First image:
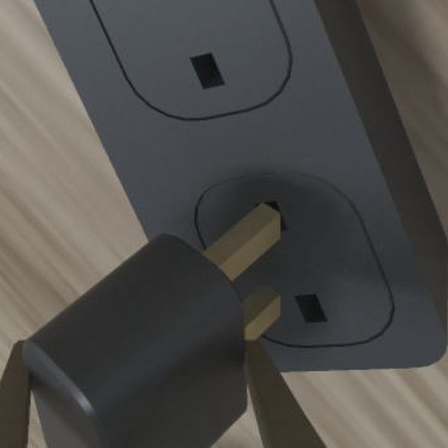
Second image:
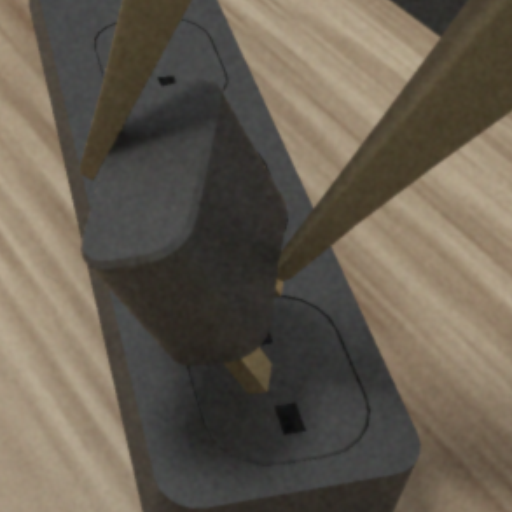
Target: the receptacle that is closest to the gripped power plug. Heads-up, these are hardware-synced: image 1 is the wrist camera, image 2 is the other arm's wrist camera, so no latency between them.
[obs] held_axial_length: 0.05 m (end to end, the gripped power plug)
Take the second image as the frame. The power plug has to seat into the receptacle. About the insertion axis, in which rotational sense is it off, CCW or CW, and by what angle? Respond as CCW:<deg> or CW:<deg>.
CW:24.7
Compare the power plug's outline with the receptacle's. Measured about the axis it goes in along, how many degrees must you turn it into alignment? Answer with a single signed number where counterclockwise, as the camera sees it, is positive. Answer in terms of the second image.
+24.7 degrees
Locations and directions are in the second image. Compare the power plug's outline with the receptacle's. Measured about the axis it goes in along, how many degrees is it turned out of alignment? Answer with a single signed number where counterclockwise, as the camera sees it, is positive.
-24.7 degrees
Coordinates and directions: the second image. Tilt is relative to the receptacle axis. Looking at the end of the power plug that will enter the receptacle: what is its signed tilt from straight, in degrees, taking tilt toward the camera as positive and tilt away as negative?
-10.9°
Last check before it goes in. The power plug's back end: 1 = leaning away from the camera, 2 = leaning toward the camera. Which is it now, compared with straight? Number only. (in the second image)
2
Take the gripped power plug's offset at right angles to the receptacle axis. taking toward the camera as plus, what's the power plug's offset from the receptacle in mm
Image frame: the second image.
-5 mm
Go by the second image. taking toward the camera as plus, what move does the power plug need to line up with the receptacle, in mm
+5 mm
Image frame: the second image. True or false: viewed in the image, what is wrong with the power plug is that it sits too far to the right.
False
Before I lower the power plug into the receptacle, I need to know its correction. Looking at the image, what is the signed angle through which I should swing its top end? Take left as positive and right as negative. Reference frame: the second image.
-27.7°
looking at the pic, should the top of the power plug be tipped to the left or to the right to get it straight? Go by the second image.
right
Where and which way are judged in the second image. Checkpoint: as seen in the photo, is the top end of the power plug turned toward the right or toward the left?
left
